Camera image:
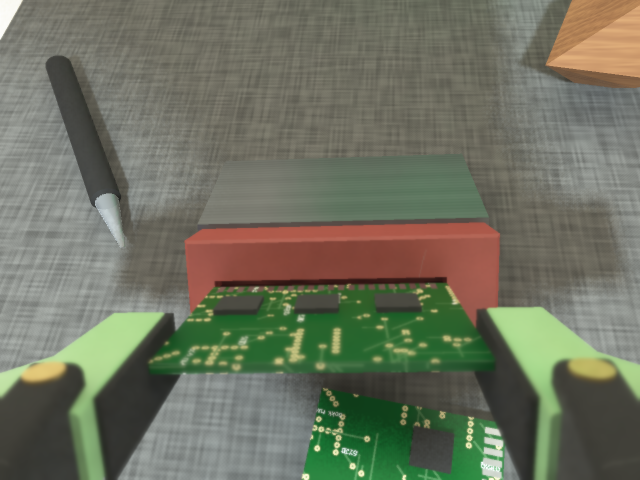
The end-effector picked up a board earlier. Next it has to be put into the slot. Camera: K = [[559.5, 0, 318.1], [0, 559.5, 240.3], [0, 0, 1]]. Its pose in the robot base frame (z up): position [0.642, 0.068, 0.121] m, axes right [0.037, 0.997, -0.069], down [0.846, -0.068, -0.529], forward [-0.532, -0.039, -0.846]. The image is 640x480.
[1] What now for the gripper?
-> It's lined up and straight, so push it straight in.
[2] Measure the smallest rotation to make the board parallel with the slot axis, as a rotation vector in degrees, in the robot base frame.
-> [0, 0, 0]
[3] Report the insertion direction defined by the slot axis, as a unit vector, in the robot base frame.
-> [-0.68, 0.04, -0.73]
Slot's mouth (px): (329, 284)
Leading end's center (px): (329, 288)
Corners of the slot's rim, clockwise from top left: (214, 281), (447, 277), (447, 288), (215, 292)
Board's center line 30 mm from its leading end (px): (321, 344)
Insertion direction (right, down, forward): [0.06, -0.19, 0.98]
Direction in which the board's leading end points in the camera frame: [0.05, -0.19, 0.98]
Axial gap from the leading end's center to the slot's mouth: 2.2 mm
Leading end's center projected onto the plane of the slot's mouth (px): (329, 285)
